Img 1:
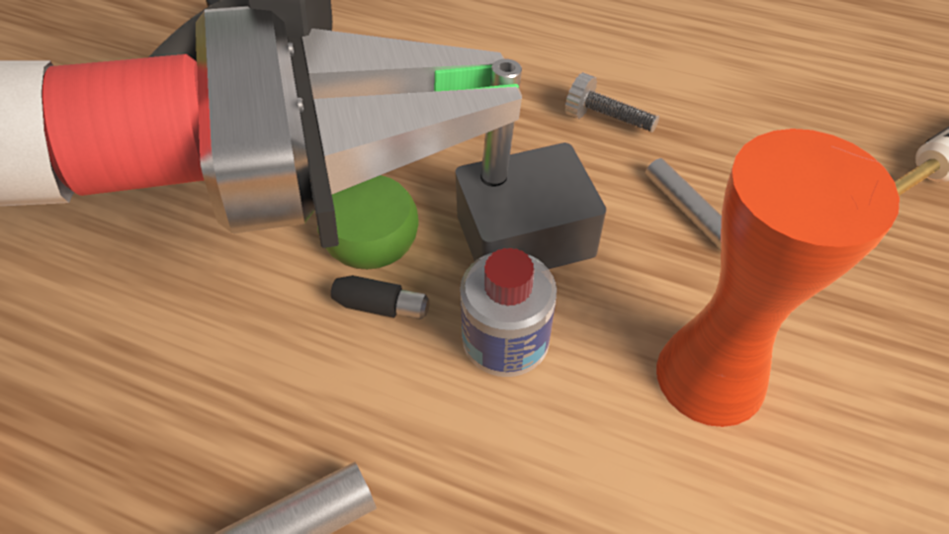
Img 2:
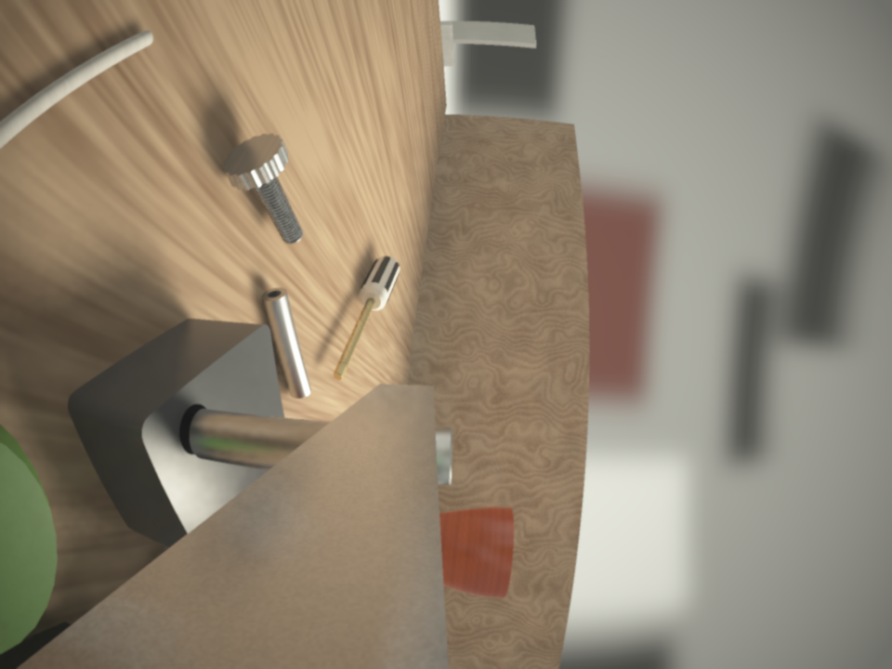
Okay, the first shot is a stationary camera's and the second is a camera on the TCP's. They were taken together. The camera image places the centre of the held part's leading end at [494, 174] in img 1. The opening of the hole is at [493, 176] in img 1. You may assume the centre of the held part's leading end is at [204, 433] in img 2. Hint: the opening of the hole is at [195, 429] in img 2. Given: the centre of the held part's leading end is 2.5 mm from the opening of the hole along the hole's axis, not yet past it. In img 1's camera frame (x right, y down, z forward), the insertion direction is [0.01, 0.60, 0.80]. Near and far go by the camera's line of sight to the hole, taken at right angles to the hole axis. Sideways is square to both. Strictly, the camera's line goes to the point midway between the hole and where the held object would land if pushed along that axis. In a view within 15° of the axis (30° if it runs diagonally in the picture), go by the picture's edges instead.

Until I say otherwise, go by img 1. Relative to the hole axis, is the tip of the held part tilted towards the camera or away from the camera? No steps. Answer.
towards

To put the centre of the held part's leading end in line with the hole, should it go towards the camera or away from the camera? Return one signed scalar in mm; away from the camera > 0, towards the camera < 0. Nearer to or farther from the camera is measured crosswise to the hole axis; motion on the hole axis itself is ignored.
+0.7

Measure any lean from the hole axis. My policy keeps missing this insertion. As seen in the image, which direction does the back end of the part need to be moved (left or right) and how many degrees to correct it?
Left, 4 degrees

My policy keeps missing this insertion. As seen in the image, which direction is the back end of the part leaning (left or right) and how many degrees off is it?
Right, 4 degrees

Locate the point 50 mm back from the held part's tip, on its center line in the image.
[505, 83]

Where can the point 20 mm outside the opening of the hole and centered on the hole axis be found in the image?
[494, 145]

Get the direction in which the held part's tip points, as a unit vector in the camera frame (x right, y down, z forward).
[-0.07, 0.63, 0.77]

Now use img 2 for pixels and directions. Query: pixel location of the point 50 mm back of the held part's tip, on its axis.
[412, 454]

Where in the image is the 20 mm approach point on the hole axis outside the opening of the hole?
[264, 445]

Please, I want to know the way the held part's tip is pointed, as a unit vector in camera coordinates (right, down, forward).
[-1.00, -0.02, 0.00]

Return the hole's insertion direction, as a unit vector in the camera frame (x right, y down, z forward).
[-0.99, -0.08, 0.07]

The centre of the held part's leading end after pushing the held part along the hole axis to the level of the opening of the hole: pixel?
[196, 432]

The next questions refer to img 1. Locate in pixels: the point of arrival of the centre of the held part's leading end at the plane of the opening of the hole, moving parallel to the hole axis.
[494, 177]
